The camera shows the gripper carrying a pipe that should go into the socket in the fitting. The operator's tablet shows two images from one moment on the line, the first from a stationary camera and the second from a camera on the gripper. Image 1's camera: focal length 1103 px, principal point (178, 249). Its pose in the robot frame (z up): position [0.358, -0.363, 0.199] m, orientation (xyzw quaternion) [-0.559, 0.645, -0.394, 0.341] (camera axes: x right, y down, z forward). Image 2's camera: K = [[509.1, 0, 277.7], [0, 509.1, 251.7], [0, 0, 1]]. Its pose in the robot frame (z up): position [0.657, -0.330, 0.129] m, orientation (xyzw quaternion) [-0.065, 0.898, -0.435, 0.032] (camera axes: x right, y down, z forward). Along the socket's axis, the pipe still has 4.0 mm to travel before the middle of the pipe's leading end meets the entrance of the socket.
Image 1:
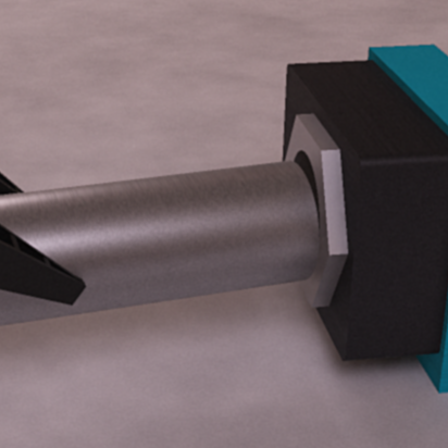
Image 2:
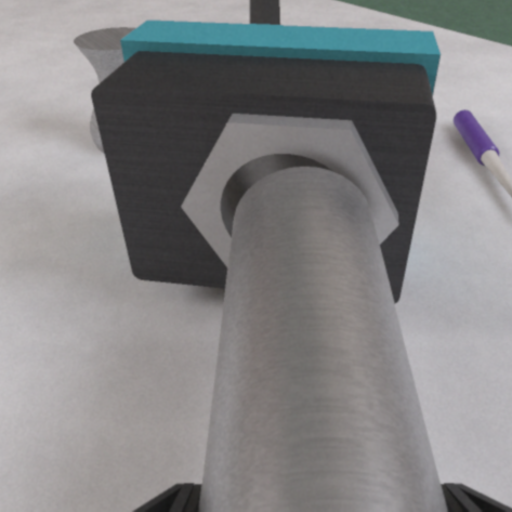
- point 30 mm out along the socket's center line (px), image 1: (212, 216)
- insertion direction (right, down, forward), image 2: [0.14, -0.61, 0.78]
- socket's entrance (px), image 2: (287, 215)
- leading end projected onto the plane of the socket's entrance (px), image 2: (304, 219)
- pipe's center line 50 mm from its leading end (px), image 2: (311, 372)
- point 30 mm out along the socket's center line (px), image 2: (270, 285)

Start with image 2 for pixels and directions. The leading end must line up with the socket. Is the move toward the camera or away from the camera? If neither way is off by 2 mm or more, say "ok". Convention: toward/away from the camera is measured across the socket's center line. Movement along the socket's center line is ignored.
ok

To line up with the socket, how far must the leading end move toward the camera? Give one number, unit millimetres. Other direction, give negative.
0
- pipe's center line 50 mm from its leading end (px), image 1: (143, 241)
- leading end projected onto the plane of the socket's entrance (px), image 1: (307, 219)
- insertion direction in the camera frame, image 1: [0.99, -0.07, 0.13]
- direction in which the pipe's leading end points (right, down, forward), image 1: [0.96, -0.13, 0.25]
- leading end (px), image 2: (302, 227)

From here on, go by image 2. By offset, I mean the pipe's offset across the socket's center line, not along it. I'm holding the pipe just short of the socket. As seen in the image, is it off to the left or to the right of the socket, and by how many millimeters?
To the right, 5 mm

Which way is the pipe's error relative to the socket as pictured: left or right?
Right
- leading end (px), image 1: (295, 220)
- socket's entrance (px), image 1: (303, 210)

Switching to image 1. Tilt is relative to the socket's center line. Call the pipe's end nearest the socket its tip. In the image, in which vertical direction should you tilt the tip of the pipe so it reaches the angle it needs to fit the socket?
Down

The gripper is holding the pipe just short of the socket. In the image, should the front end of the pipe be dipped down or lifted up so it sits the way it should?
down

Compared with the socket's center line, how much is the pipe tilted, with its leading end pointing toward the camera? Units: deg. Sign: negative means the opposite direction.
-7

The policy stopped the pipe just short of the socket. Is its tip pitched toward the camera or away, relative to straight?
Its tip is pitched away from the camera.
